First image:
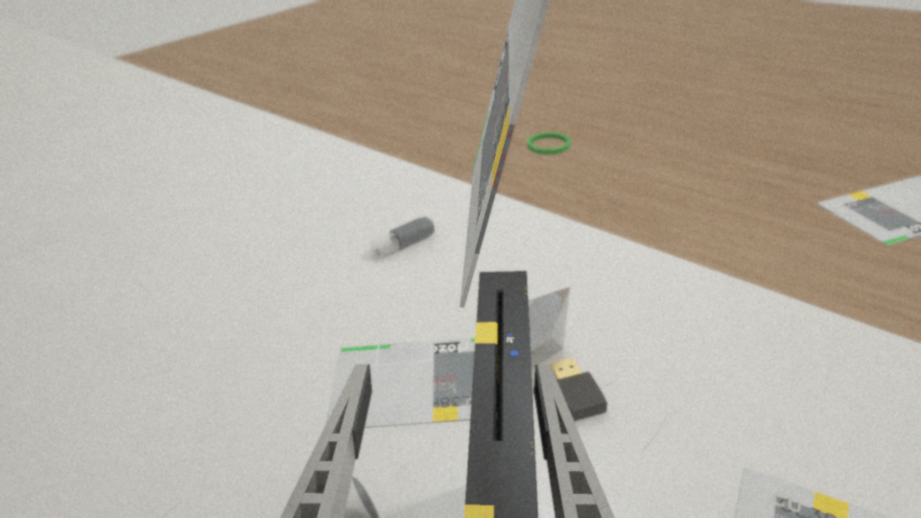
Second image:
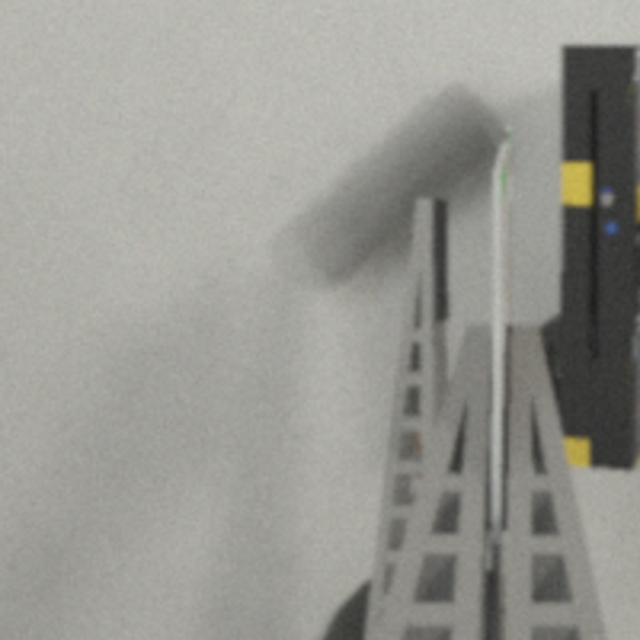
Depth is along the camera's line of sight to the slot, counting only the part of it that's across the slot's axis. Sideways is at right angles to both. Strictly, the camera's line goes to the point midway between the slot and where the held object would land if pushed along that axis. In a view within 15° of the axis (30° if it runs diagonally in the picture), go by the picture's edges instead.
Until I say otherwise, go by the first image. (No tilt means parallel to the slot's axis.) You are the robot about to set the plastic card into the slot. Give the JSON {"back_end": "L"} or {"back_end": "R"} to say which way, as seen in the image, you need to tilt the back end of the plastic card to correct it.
{"back_end": "L"}

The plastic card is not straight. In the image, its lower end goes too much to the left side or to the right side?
left

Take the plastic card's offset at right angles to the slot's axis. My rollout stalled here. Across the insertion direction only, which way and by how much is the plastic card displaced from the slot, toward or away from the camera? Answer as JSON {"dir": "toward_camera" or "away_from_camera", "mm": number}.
{"dir": "toward_camera", "mm": 3.8}

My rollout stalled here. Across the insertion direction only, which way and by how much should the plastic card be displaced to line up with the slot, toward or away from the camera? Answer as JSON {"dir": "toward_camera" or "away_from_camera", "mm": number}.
{"dir": "away_from_camera", "mm": 3.8}

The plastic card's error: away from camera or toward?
Toward the camera.

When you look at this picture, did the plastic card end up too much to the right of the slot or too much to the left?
left

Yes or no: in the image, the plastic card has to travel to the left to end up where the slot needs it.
No
